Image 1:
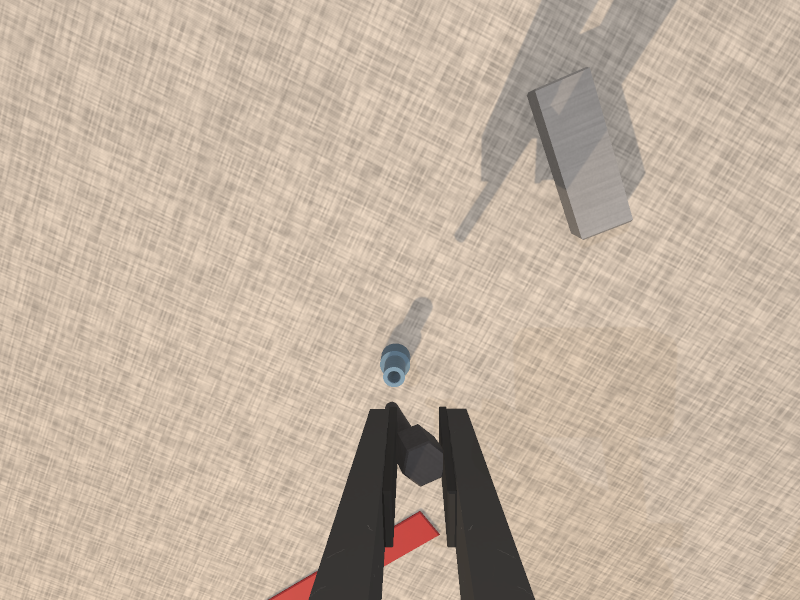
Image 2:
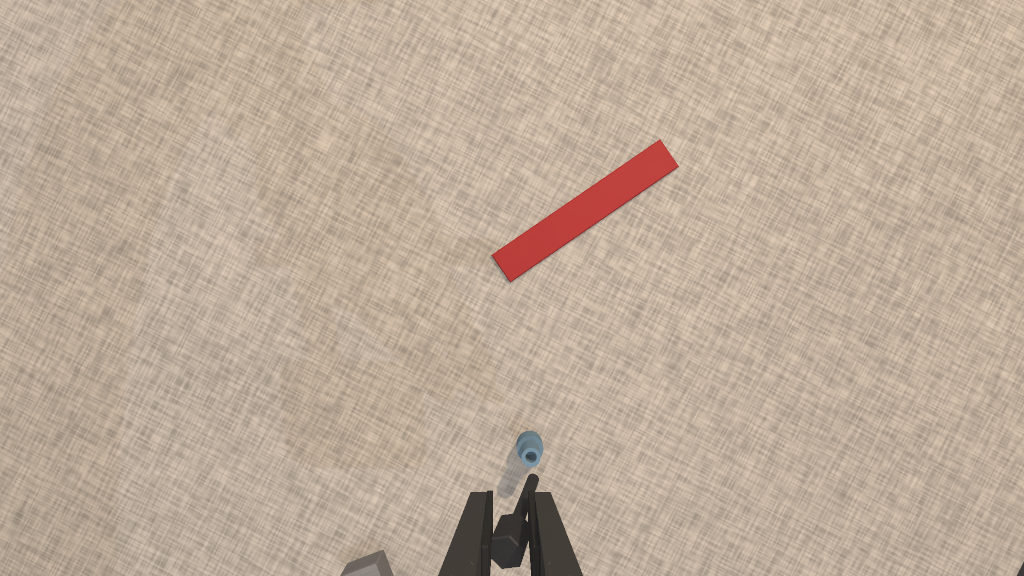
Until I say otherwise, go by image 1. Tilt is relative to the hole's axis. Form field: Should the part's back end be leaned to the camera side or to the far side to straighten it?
The back end should be leaned 11° to the far side.
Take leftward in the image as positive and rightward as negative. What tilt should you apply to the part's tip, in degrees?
-13°
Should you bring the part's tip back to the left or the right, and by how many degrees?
The right, 13°
